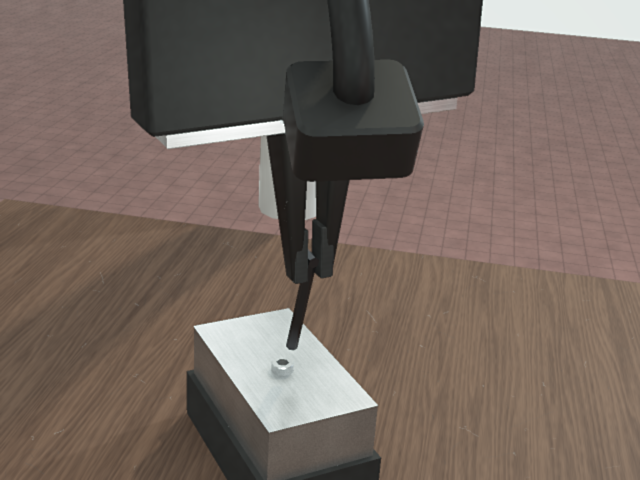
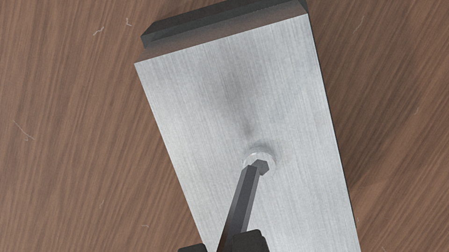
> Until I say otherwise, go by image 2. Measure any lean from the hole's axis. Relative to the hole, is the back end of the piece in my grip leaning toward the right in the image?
No

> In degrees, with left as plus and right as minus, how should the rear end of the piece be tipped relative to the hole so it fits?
-9°

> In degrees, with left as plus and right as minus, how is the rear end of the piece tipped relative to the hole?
+9°

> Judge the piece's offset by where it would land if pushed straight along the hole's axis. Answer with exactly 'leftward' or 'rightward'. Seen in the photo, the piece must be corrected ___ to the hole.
rightward

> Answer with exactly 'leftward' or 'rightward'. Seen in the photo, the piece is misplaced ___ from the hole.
leftward

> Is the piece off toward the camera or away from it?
toward
